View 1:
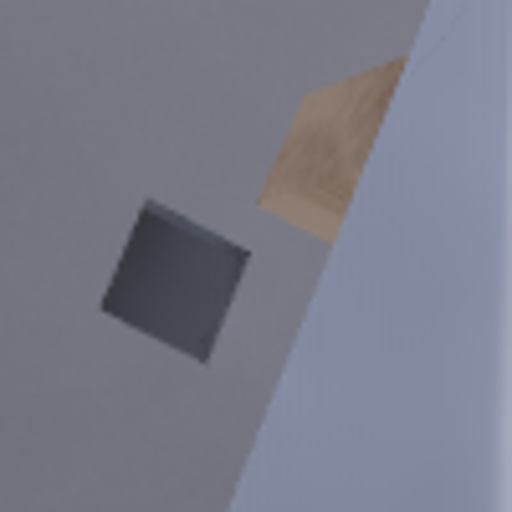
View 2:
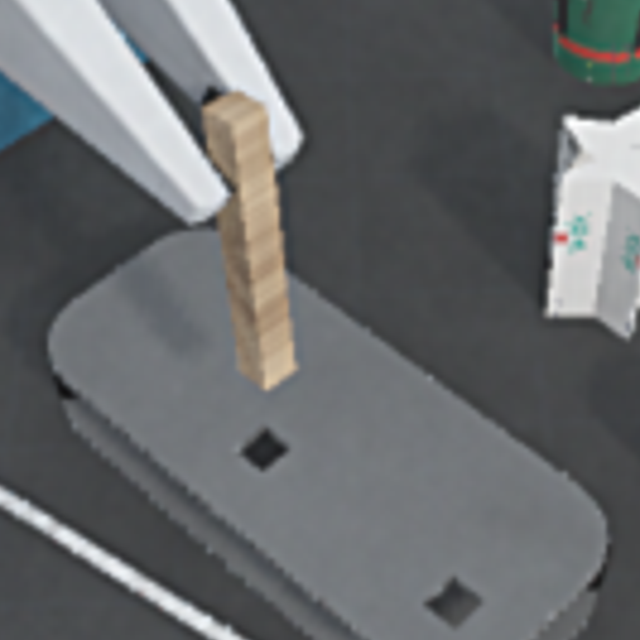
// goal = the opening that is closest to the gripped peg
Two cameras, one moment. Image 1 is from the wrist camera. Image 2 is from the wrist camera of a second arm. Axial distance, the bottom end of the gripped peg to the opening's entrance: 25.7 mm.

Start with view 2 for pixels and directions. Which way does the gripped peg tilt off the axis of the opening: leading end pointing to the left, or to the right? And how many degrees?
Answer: right, 0.4 degrees
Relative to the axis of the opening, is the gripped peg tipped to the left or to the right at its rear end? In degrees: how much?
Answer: left, 0.4 degrees
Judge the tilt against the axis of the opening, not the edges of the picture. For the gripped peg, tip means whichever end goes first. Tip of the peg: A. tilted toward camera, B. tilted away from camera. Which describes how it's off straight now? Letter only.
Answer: A
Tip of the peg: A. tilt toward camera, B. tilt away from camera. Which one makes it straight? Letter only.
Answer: B
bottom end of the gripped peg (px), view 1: (332, 177)
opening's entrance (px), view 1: (176, 280)
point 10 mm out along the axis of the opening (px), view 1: (239, 257)
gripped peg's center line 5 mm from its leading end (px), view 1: (361, 167)
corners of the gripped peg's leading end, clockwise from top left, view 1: (304, 95), (407, 150), (360, 259), (255, 204)
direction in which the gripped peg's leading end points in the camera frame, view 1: [-0.47, 0.21, 0.86]
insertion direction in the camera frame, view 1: [-0.56, 0.26, 0.79]
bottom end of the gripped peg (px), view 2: (267, 370)
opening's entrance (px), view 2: (263, 448)
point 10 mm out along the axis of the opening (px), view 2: (259, 419)
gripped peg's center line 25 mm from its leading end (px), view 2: (254, 273)
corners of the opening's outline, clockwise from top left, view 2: (233, 449), (264, 424), (293, 447), (262, 472)
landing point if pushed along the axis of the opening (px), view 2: (276, 447)
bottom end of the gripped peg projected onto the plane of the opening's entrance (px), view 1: (160, 243)
